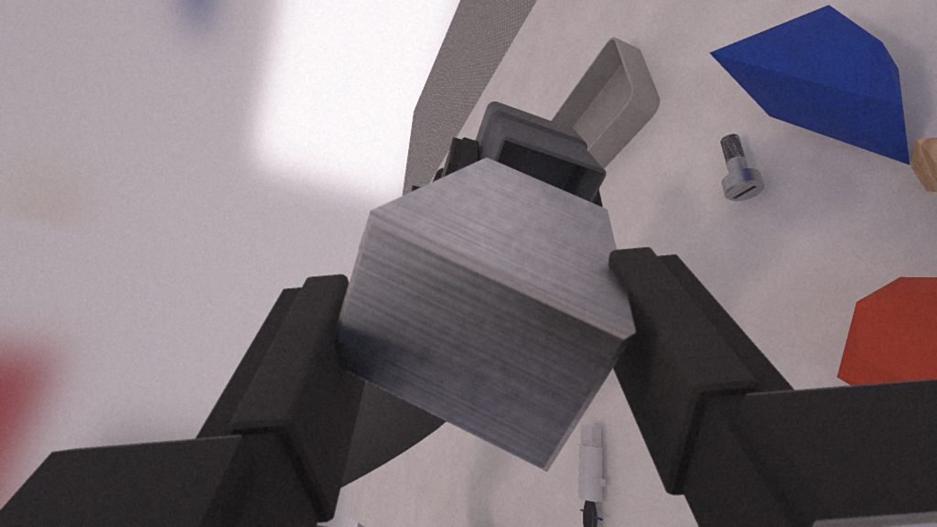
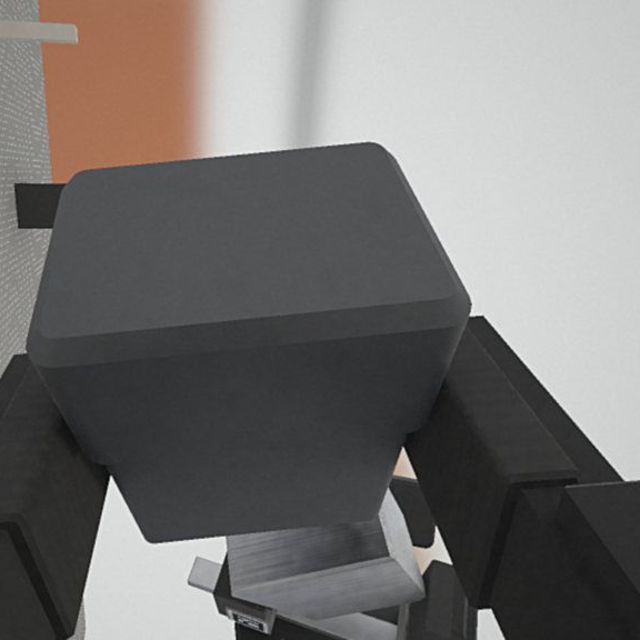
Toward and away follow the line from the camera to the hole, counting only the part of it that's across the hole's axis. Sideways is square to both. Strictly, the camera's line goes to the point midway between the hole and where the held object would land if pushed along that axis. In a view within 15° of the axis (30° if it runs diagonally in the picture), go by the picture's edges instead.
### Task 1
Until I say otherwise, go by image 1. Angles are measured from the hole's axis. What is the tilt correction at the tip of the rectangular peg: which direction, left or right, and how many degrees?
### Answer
Left, 10°

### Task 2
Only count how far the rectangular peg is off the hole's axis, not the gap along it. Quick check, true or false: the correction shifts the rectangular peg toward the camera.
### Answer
False

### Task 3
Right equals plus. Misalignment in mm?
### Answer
-7 mm

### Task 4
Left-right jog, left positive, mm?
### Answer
-7 mm

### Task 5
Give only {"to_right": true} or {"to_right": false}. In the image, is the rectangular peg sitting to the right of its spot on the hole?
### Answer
{"to_right": false}

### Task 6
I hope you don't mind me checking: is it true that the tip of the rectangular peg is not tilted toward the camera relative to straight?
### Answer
Yes

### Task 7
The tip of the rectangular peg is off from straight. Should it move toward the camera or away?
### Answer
toward

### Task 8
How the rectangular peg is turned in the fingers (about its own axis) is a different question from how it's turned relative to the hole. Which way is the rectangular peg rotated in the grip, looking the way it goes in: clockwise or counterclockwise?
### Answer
clockwise

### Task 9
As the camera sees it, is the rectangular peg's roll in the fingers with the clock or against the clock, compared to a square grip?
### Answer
with the clock
